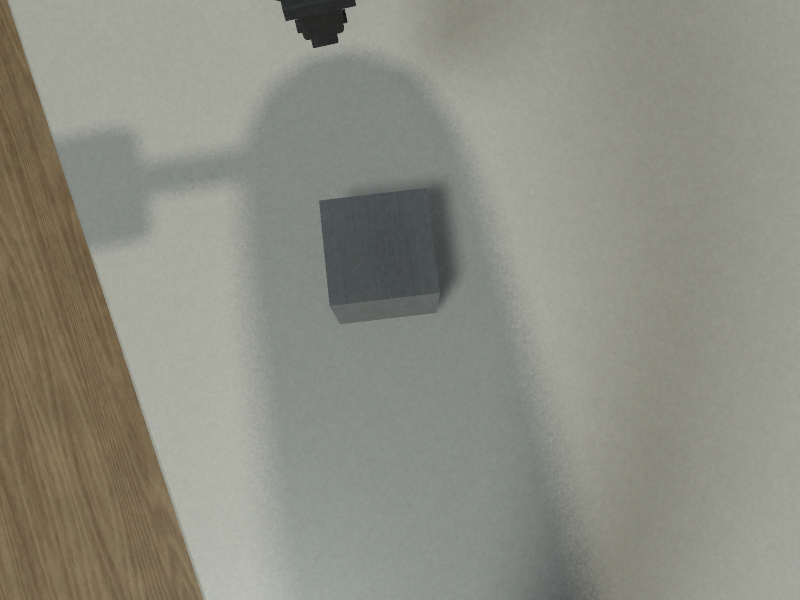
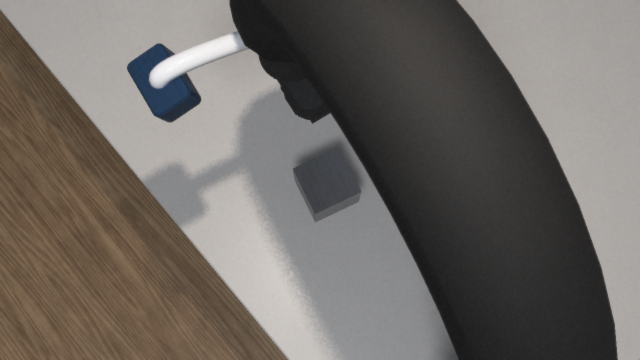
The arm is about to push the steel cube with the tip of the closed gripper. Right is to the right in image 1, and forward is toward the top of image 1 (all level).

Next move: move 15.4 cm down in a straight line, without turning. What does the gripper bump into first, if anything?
Nothing
